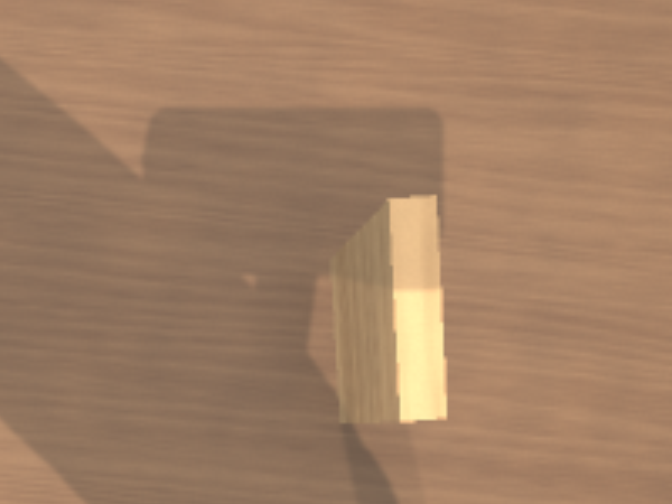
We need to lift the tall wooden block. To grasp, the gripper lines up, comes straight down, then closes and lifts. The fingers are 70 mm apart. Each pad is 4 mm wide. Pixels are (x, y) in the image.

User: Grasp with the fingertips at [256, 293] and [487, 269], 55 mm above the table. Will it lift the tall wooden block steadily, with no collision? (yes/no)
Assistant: yes
